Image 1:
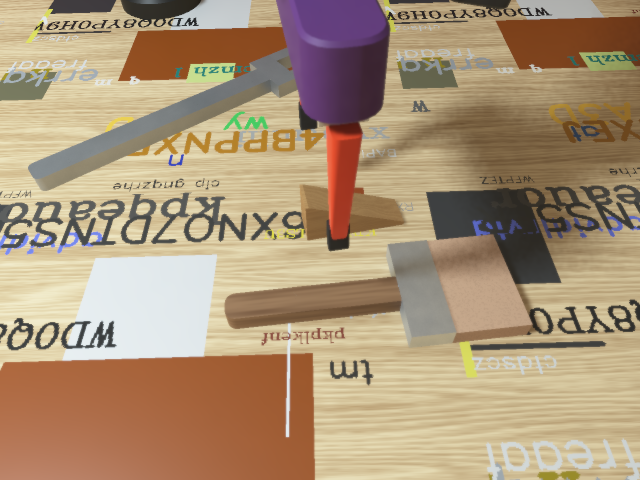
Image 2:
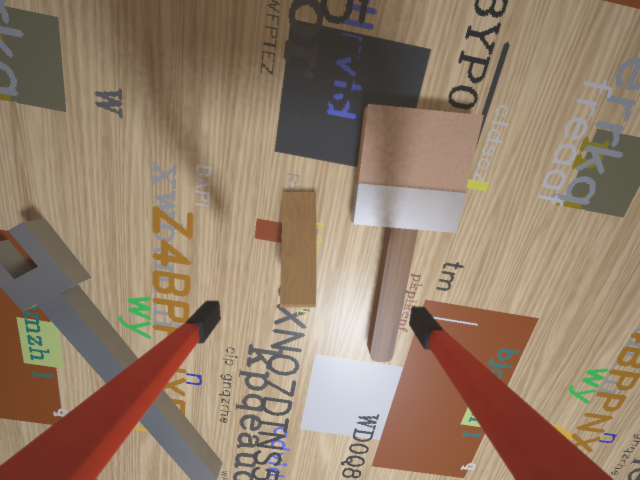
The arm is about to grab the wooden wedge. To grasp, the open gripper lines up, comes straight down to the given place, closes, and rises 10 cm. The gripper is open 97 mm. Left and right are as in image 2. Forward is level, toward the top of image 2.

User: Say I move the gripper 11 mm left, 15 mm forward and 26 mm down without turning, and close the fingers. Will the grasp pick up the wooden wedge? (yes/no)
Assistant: no

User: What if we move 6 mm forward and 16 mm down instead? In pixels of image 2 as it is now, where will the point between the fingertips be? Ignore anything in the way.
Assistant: (315, 288)

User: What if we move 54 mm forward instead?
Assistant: (314, 208)

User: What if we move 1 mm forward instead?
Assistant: (315, 311)

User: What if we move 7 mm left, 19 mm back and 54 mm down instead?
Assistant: (307, 296)
